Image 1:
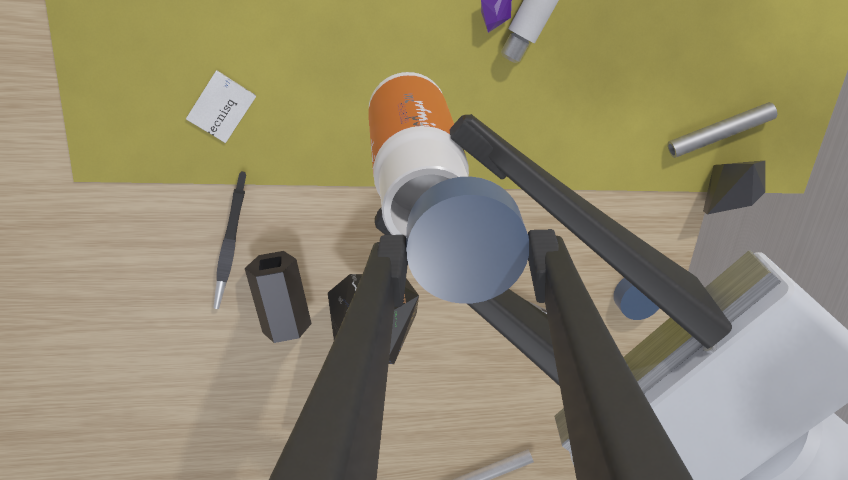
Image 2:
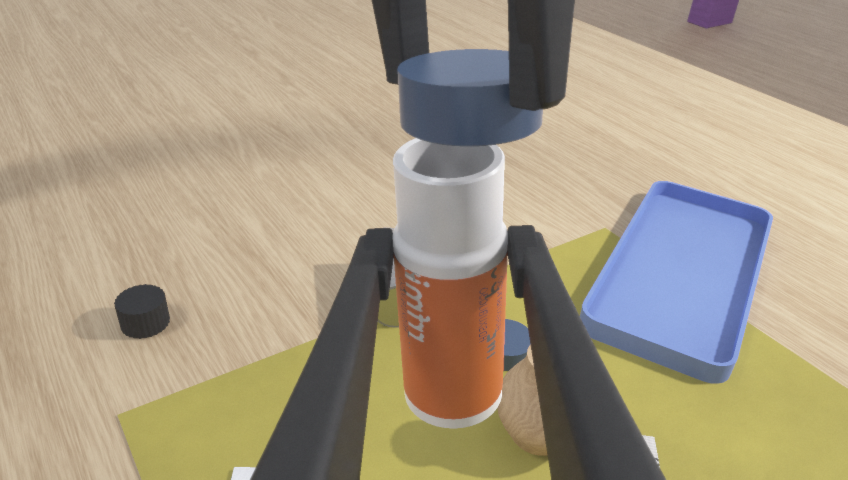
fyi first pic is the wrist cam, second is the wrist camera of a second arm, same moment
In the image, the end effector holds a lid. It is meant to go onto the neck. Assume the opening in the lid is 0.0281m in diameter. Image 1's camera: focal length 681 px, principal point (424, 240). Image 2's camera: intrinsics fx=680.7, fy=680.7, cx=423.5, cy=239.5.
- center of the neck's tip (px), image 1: (429, 209)
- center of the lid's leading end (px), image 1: (464, 229)
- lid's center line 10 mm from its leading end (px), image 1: (467, 247)
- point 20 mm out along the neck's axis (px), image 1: (437, 246)
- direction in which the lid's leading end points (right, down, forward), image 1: [-0.02, -0.46, 0.89]
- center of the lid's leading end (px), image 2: (470, 121)
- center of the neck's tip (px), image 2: (448, 155)
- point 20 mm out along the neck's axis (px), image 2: (446, 75)
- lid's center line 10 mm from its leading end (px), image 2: (470, 76)
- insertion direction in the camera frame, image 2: [0.04, 0.82, 0.56]
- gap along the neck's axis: 11.7 mm
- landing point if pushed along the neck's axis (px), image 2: (470, 168)
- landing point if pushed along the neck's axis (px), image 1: (458, 209)
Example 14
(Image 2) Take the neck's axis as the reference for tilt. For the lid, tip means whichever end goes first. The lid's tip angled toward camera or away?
toward
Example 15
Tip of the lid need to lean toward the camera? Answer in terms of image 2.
No
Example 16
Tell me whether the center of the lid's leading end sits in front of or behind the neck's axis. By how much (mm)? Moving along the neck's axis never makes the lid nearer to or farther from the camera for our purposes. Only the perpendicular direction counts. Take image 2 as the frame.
in front, 6.5 mm
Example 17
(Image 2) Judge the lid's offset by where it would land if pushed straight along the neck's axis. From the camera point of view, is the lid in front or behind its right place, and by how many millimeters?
In front, 6.5 mm
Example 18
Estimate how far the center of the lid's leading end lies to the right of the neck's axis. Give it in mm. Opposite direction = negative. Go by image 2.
5.2
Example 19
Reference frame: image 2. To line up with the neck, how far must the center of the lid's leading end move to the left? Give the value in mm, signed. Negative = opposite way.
5.2
